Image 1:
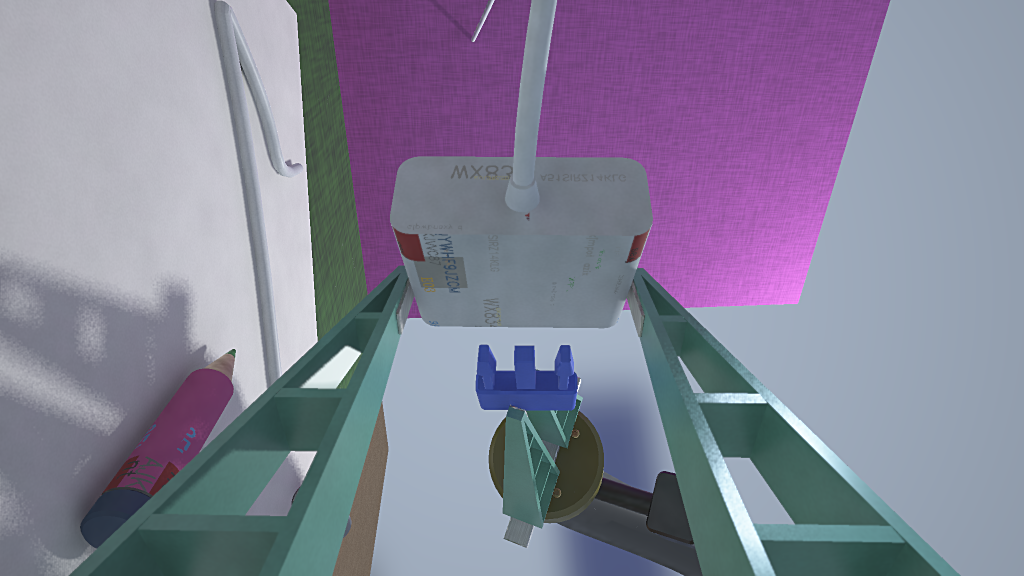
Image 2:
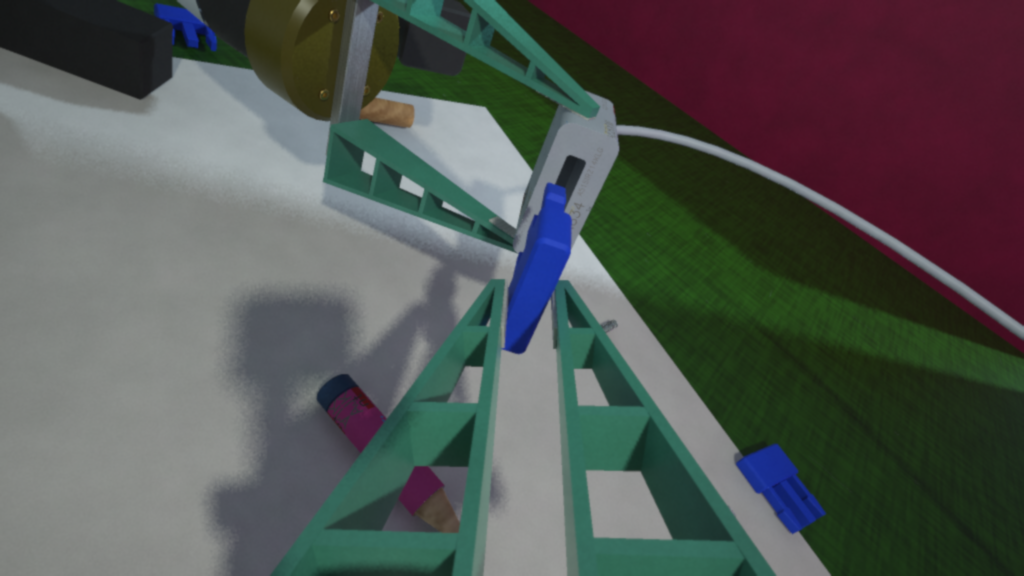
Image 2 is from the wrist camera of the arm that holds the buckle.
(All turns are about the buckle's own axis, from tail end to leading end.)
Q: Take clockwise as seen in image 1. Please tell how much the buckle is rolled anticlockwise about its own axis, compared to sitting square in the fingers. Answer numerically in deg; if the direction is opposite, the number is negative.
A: 19

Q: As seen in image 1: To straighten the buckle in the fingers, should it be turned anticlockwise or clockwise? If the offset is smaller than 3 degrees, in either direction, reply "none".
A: clockwise

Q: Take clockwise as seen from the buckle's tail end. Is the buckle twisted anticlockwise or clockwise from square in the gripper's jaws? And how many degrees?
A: clockwise, 19 degrees

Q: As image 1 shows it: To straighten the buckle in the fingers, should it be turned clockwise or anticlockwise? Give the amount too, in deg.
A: clockwise, 19 degrees
